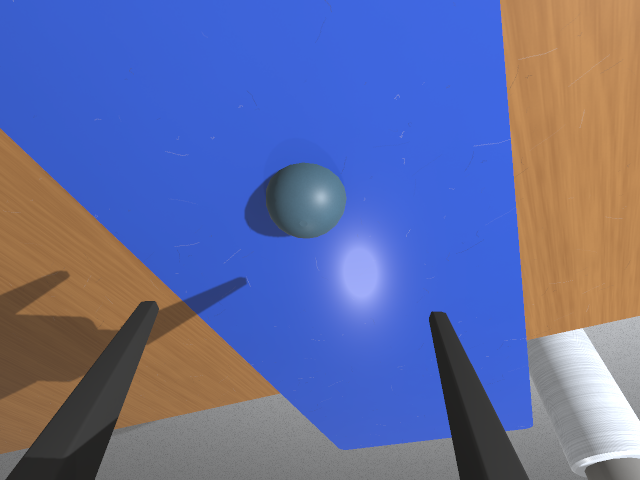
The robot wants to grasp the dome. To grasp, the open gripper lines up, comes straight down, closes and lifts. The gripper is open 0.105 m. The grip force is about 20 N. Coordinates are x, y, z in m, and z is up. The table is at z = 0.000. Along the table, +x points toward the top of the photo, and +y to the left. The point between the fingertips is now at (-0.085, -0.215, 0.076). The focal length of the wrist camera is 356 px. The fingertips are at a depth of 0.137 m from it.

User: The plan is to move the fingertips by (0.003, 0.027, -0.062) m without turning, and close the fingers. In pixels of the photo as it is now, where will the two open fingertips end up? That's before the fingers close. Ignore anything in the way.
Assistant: (146, 203) and (352, 210)

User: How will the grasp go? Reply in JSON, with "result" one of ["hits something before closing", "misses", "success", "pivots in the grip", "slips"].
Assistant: {"result": "slips"}
